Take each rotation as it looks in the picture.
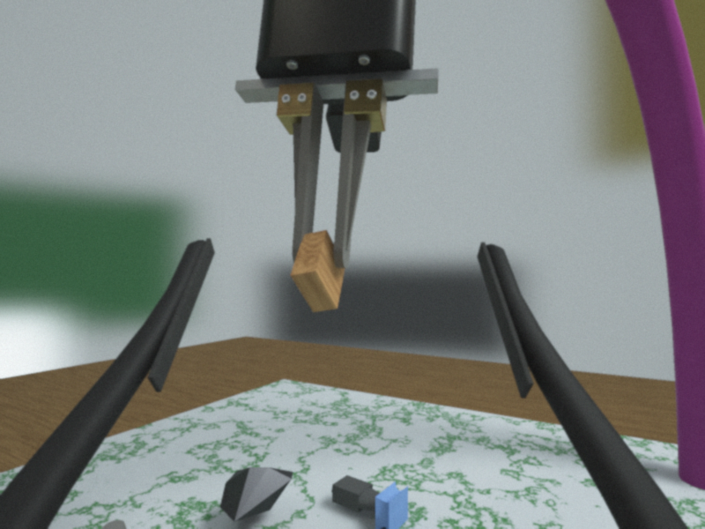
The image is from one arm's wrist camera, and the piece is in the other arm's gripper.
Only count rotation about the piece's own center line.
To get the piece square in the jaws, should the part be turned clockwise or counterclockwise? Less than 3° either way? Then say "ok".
clockwise

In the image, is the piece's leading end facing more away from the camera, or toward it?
toward

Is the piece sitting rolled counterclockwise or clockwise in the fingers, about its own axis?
counterclockwise
